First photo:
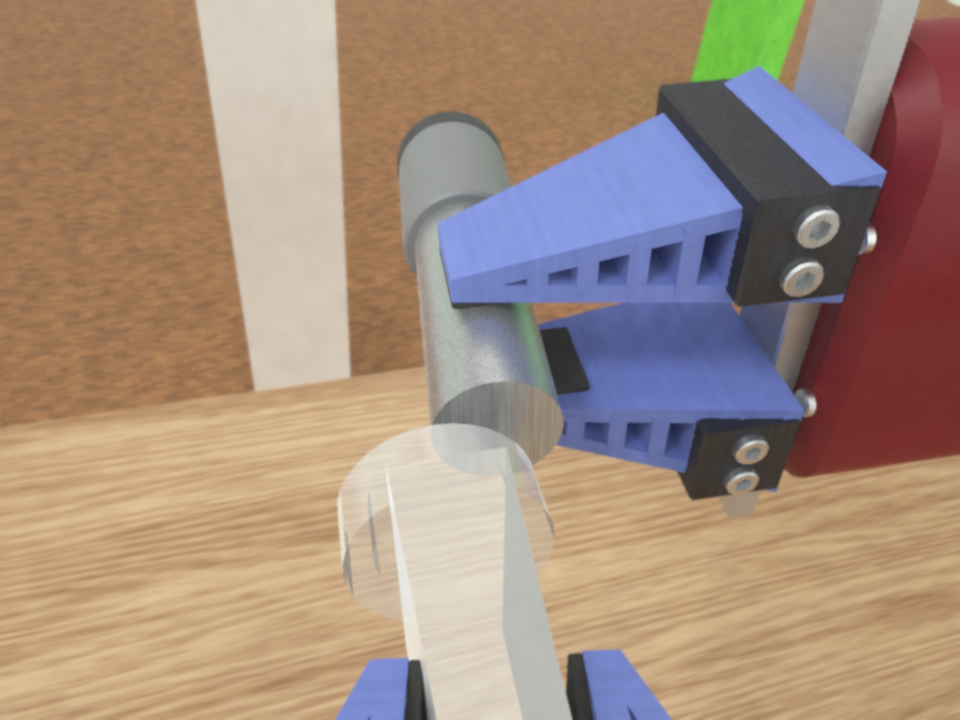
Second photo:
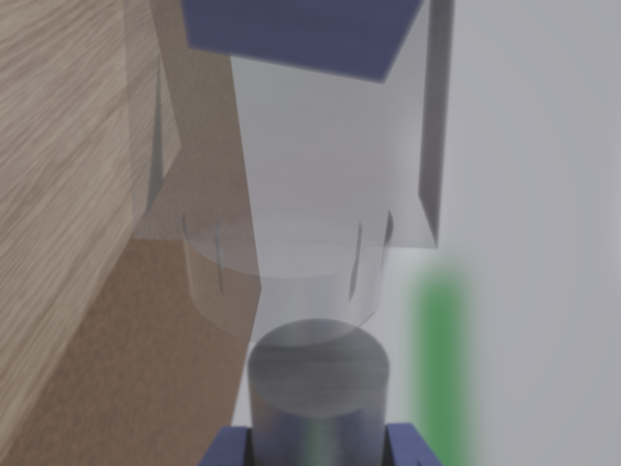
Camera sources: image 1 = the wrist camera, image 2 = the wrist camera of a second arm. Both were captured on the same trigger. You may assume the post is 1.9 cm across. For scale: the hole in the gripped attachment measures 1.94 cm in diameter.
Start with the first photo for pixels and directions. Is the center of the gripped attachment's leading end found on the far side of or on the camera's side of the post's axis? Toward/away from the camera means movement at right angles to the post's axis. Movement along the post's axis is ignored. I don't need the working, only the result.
far side
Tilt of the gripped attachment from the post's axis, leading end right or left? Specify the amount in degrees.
left, 6 degrees
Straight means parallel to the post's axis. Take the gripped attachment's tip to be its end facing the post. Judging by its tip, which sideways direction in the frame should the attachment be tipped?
Right
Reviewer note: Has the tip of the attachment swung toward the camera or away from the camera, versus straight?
The tip has swung 2° away from the camera.
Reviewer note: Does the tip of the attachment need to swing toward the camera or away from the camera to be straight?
The tip needs to swing 2° toward the camera.
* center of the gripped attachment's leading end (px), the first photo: (437, 496)
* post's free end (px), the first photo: (497, 431)
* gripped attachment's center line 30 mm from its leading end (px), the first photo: (482, 699)
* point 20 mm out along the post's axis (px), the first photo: (517, 546)
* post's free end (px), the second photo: (318, 361)
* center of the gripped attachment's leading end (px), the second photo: (288, 278)
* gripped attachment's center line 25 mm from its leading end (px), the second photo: (290, 107)
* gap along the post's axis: 7.4 mm
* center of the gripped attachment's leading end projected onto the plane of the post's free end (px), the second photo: (289, 319)
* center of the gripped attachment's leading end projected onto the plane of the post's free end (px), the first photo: (434, 457)
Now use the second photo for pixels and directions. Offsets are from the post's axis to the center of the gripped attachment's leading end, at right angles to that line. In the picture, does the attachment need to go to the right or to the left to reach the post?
It needs to go to the right.
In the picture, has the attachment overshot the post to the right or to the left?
It has overshot to the left.
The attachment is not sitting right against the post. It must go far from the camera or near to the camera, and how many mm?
Near to the camera, by 9.3 mm.
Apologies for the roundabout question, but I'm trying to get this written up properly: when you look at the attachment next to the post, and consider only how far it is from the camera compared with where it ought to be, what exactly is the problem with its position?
It's too far from the camera
